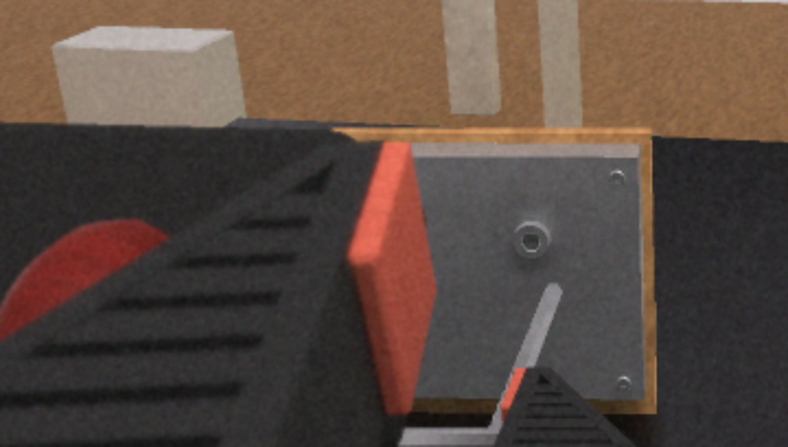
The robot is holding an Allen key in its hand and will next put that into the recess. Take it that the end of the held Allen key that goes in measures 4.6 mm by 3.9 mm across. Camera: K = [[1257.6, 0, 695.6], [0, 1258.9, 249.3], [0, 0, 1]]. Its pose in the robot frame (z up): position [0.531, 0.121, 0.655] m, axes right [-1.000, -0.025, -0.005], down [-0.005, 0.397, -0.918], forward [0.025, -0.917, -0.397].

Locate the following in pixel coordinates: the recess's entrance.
(530, 242)
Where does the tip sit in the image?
(553, 291)
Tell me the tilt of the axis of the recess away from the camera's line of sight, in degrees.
25 degrees
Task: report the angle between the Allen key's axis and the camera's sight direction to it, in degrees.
25 degrees
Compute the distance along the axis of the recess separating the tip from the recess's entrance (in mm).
22.5 mm
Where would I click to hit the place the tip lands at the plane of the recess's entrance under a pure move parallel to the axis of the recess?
(564, 254)
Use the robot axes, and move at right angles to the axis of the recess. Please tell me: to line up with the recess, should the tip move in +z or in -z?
+z
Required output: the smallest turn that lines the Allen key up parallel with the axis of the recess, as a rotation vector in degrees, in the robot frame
[-2, 0, 1]
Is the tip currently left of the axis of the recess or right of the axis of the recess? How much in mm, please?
Right, 9.5 mm
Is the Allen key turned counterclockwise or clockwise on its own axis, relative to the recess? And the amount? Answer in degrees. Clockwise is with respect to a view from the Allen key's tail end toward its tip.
Hard to tell from this view: probably between 14 degrees clockwise and 19 degrees counterclockwise. A closer look or another angle would help.
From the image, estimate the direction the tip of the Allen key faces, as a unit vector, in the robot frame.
[-0.02, -1.00, -0.04]
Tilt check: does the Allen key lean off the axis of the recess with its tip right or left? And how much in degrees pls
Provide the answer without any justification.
Right, 2 degrees
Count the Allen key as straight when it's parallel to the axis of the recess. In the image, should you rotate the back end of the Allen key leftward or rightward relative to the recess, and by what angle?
Rightward, 2°
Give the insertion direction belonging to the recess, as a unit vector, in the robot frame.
[0.00, -1.00, 0.00]
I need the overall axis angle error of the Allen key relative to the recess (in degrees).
3 degrees
